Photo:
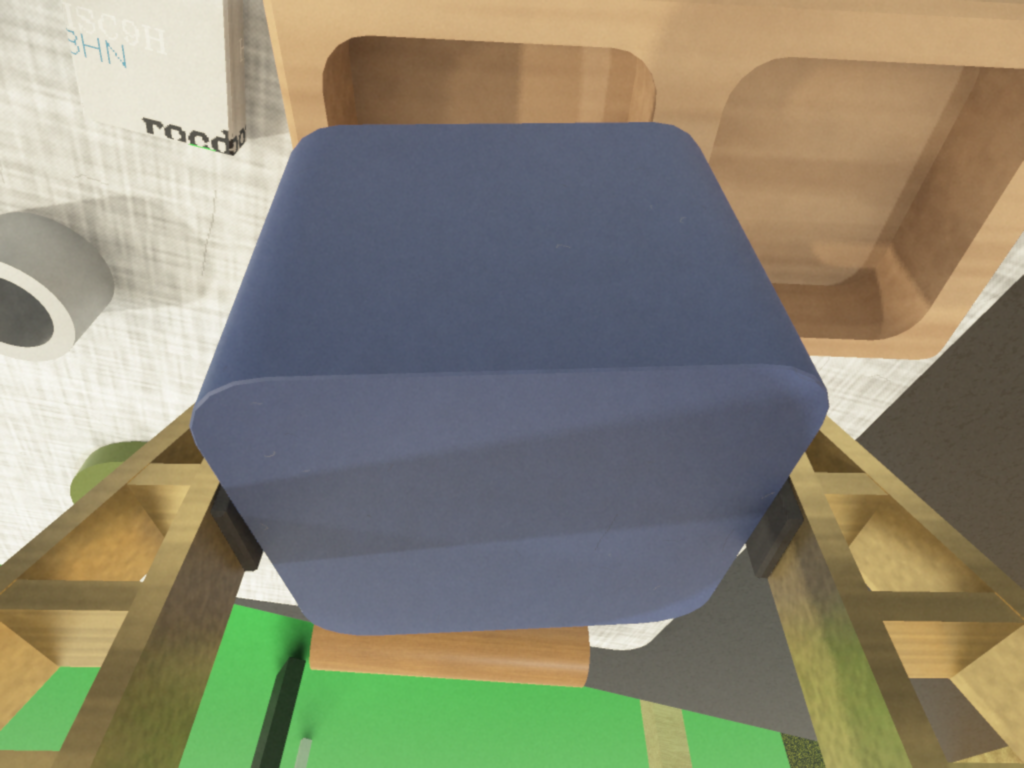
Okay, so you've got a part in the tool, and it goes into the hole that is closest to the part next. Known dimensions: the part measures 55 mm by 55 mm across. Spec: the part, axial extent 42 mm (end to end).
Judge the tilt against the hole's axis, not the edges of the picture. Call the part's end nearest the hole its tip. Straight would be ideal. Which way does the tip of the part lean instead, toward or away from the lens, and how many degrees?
Toward the lens, 5°
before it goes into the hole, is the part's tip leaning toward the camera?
yes
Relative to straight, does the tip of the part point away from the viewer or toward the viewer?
toward
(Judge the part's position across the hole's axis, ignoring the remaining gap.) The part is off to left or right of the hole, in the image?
Right
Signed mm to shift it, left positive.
3 mm
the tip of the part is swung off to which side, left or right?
left
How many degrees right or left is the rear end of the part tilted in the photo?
4° right.
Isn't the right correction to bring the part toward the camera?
Yes
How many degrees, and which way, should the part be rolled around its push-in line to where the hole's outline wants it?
2° clockwise.
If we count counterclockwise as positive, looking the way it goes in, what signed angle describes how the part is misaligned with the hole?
2°
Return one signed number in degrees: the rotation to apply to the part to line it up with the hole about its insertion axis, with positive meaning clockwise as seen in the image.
2
